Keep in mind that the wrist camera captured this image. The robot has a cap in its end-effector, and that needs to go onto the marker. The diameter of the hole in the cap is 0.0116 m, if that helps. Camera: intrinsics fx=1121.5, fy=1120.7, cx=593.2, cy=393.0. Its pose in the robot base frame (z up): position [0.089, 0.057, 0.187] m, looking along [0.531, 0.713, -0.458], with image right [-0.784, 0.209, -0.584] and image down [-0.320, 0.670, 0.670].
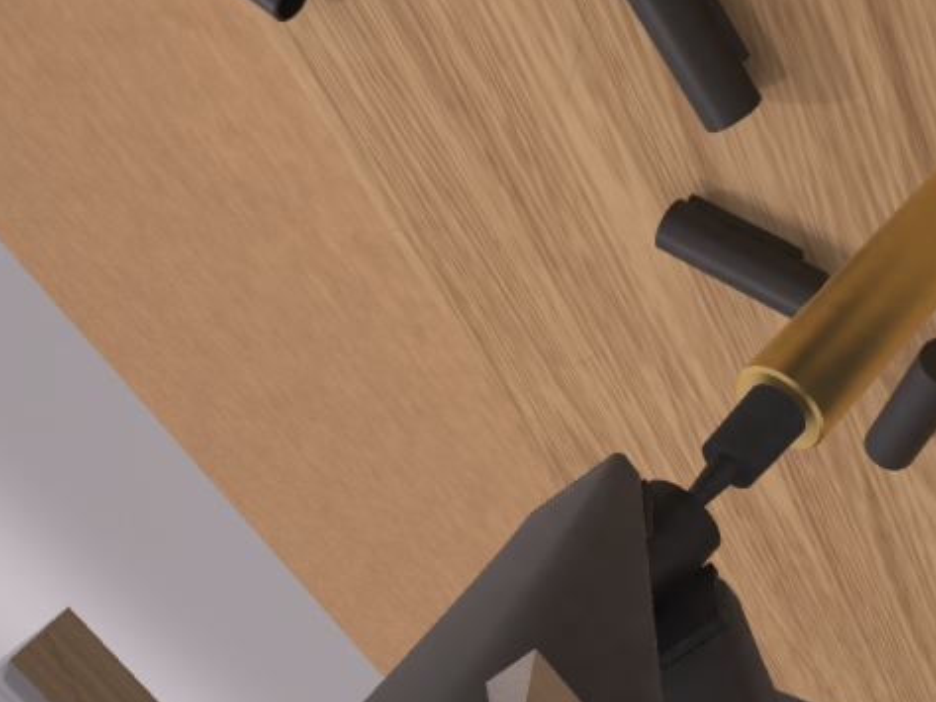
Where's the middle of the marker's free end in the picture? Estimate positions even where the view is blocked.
[692, 503]
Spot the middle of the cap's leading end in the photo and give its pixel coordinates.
[683, 514]
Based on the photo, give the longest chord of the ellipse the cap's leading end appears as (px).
96
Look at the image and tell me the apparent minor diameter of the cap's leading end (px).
42
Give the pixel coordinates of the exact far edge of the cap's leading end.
[669, 529]
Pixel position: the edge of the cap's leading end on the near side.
[697, 498]
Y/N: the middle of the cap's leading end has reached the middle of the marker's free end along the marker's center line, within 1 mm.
yes
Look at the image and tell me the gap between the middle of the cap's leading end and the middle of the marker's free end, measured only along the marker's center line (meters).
0.0002
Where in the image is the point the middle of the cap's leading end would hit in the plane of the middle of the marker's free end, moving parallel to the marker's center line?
[683, 513]
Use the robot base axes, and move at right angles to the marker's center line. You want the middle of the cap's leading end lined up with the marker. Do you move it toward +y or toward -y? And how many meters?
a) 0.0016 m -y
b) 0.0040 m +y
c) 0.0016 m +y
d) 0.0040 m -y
d
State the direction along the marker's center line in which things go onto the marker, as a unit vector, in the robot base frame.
[-0.07, 0.05, -1.00]
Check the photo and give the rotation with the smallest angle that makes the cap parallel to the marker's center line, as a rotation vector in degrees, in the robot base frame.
[0, 0, 0]
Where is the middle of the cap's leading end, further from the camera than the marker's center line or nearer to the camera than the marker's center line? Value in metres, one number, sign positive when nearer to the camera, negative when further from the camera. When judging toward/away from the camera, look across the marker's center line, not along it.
-0.0045
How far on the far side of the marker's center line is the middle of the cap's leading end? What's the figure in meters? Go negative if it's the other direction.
0.0045
